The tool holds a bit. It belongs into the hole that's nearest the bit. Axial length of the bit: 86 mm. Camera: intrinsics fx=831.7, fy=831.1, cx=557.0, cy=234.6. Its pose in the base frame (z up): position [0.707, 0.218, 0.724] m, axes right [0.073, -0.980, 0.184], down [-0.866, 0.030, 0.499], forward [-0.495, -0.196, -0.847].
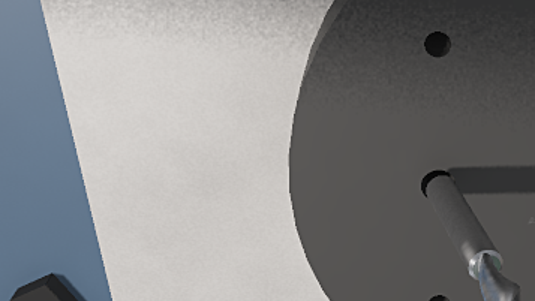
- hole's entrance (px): (438, 185)
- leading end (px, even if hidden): (440, 188)
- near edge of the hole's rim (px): (436, 170)
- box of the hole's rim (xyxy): [420, 170, 455, 201]
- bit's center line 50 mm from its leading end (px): (503, 295)
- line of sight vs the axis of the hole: 27°
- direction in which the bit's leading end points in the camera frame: [-0.36, -0.47, 0.80]
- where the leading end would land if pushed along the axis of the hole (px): (439, 180)
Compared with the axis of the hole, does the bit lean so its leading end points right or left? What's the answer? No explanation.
left
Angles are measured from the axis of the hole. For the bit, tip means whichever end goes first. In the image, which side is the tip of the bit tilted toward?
Left
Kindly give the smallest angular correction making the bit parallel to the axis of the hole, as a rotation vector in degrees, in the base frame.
[-11, -1, 0]
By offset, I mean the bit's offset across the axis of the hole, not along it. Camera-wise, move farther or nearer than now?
Farther
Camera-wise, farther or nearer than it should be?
Nearer
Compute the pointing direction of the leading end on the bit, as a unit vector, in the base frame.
[-0.01, 0.19, -0.98]
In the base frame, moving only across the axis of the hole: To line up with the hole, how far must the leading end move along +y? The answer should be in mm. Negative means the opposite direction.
0.2
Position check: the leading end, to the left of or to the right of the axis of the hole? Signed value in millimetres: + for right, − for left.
0.4
